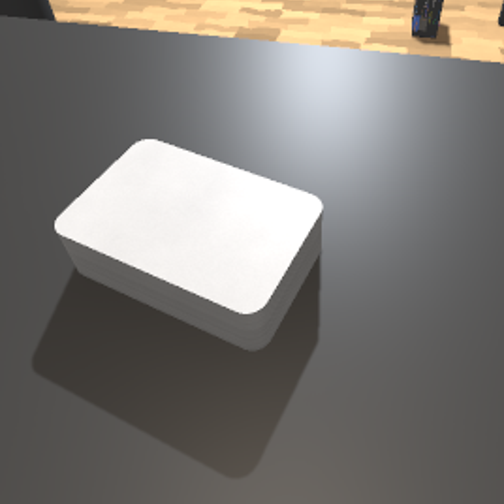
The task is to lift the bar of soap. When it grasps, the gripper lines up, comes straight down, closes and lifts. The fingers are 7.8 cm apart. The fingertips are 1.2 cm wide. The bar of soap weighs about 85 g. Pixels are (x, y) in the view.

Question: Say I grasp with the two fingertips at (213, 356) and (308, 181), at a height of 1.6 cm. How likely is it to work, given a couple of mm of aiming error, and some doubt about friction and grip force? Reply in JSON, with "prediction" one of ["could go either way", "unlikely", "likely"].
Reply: {"prediction": "likely"}
